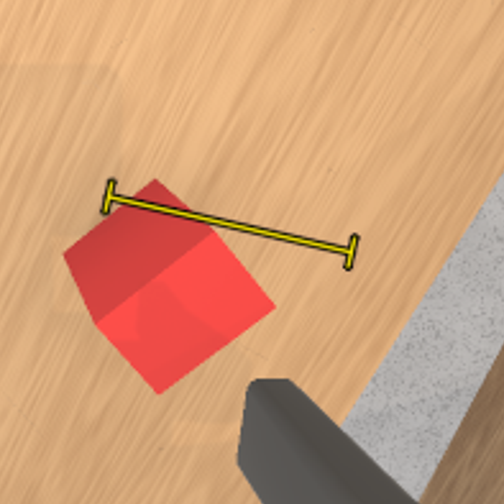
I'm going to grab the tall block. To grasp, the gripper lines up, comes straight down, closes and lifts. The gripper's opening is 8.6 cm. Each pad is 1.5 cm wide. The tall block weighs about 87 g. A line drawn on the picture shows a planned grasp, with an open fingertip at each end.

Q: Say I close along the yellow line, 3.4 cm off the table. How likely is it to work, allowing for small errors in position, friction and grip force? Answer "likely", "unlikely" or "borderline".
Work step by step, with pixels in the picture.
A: Open fingertips: [108, 196] and [351, 252]
Way in: clear.
The fingers overlap it by 3.3 cm from their tips.
They meet a corner or a slope.
That's too steep for friction to hold.
Answer: unlikely
